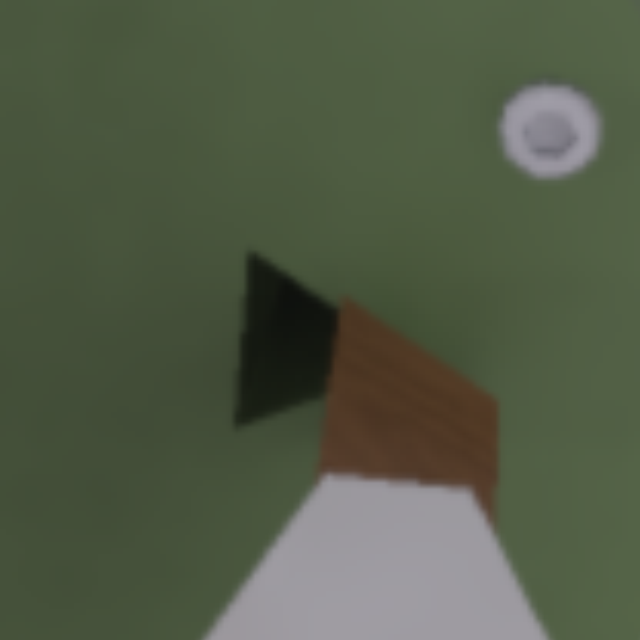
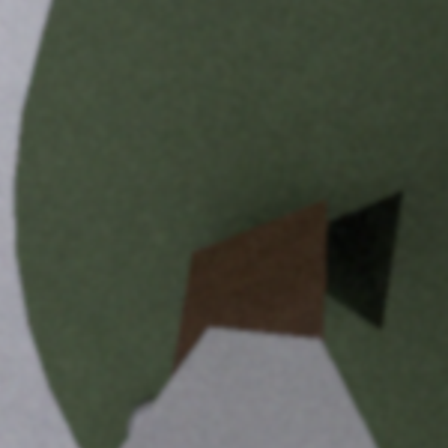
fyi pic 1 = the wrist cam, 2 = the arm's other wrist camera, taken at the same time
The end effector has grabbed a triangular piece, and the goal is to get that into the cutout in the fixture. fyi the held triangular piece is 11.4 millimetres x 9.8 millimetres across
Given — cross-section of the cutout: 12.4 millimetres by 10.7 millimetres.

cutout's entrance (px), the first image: (298, 347)
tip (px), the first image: (388, 387)
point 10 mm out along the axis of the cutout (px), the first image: (277, 419)
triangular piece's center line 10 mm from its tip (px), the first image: (381, 462)
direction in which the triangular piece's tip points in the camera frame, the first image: [0.03, -0.53, 0.85]
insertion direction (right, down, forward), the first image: [0.08, -0.53, 0.85]
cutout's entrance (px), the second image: (348, 258)
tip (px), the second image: (276, 261)
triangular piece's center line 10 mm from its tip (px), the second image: (271, 320)
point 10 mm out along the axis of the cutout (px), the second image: (354, 315)
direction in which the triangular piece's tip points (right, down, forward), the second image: [0.03, -0.53, 0.85]
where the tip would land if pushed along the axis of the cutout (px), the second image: (275, 245)
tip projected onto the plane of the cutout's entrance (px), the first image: (392, 366)

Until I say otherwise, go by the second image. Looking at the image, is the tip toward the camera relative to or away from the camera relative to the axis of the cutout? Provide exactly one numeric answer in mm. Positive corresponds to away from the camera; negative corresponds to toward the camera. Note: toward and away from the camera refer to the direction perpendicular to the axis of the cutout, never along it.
-1.5

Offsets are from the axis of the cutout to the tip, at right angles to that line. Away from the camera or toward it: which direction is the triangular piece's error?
Toward the camera.

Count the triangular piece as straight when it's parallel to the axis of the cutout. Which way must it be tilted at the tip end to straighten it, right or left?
left

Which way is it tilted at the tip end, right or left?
right
